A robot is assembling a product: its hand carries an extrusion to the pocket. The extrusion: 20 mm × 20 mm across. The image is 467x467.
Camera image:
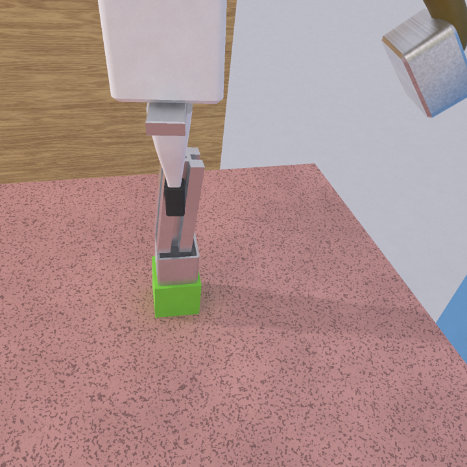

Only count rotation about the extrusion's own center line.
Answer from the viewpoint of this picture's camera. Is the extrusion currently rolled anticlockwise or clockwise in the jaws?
anticlockwise
